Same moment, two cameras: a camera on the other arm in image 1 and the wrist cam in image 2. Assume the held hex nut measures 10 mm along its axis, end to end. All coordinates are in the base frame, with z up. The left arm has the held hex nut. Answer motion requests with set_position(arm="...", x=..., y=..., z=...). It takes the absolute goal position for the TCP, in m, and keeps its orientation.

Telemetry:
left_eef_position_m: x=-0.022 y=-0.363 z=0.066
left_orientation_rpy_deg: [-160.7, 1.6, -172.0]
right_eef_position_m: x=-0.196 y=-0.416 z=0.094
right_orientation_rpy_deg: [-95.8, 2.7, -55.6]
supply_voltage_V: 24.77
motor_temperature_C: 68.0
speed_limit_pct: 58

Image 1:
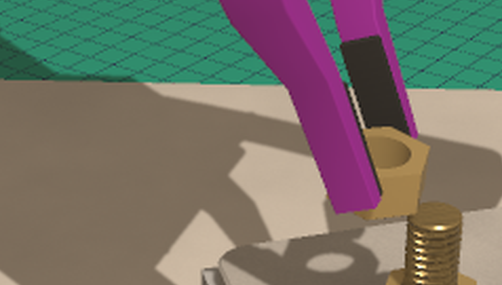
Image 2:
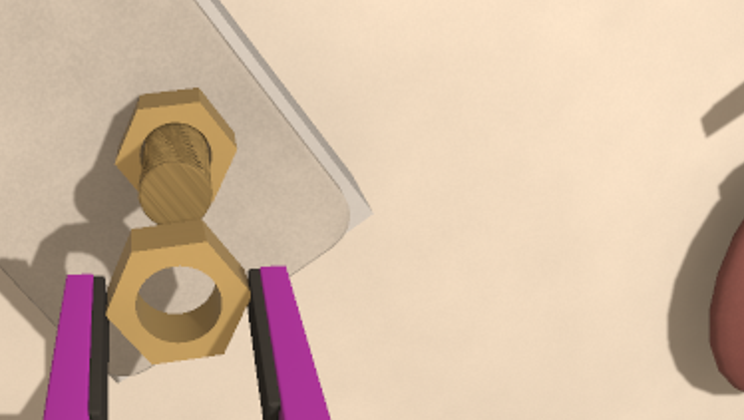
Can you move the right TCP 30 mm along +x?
set_position(arm="right", x=-0.166, y=-0.416, z=0.094)
